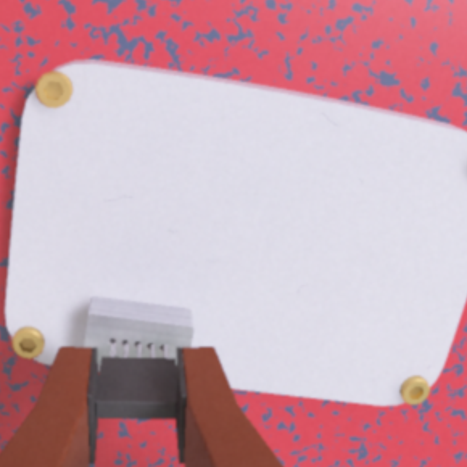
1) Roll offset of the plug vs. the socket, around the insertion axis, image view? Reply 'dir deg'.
ccw 8.2
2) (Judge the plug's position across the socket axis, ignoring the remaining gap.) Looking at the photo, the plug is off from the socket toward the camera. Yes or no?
Yes
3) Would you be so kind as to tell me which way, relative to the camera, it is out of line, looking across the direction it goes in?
Toward the camera
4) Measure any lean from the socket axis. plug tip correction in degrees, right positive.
-2.0
